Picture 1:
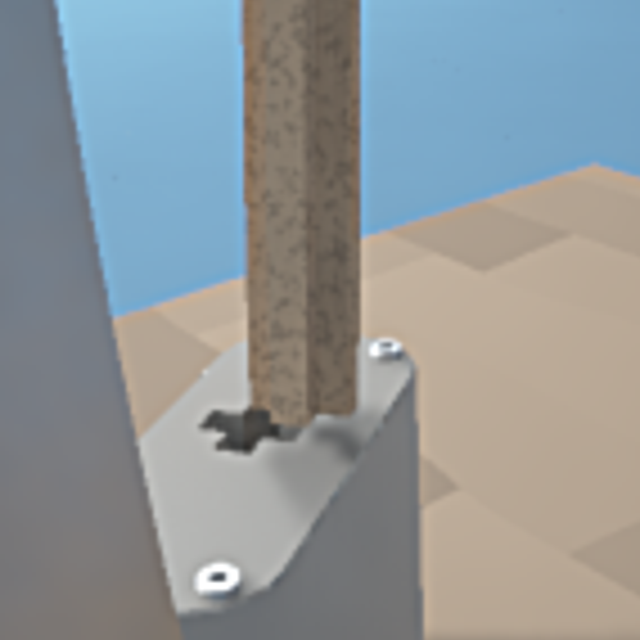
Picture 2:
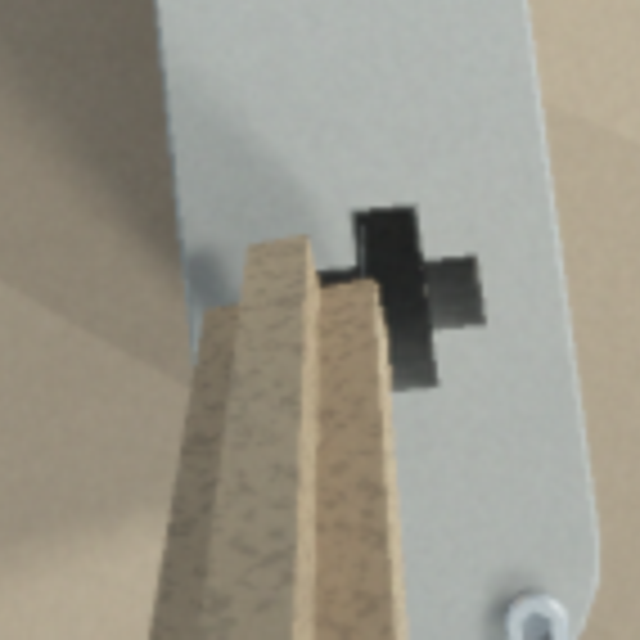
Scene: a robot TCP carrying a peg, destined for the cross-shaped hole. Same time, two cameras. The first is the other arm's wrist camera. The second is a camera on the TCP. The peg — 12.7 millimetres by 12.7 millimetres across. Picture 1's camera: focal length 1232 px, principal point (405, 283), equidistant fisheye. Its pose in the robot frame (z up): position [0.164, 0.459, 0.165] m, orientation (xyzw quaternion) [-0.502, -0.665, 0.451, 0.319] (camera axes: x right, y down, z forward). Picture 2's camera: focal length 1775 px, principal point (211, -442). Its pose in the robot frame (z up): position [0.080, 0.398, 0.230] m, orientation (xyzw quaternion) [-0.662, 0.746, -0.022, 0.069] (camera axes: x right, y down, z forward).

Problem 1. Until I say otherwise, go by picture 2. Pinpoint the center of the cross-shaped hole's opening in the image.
(393, 298)
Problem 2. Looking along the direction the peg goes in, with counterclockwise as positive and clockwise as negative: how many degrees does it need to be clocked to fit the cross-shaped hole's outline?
-5°
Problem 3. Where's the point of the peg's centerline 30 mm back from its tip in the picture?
(284, 549)
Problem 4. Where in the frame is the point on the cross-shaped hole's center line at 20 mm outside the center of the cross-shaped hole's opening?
(402, 388)
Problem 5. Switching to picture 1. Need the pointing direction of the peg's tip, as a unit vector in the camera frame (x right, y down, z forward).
[-0.01, 0.96, 0.29]
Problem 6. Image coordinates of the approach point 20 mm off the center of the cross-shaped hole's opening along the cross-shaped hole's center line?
(238, 280)
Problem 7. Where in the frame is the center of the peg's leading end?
(304, 405)
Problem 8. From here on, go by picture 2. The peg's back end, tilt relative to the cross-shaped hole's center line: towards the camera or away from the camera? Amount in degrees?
Away, 7°
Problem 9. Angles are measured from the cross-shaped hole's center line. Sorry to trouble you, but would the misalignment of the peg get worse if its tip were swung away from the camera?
No
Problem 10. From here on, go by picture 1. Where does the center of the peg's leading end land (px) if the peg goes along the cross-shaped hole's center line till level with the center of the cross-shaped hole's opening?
(306, 433)
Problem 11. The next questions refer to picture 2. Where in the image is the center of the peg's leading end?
(295, 324)
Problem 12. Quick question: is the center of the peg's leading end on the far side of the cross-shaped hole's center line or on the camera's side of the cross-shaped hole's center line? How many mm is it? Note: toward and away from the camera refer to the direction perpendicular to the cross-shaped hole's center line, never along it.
Far side, 1 mm
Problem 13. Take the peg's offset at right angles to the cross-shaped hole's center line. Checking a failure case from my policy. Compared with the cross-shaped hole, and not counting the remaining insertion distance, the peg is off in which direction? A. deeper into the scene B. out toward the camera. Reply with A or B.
A
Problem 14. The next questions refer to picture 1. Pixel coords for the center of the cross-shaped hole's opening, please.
(252, 425)
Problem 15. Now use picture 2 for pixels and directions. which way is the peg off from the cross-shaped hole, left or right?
left
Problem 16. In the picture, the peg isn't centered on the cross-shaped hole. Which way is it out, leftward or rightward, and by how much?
Leftward, 7 mm
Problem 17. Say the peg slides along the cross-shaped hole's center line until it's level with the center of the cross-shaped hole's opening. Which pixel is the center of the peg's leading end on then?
(296, 309)
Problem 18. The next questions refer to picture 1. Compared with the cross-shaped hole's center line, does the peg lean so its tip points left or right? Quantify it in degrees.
Left, 3°
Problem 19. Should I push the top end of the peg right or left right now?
Left
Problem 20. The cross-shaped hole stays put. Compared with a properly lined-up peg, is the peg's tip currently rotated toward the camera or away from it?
The tip is rotated 6° toward the camera.
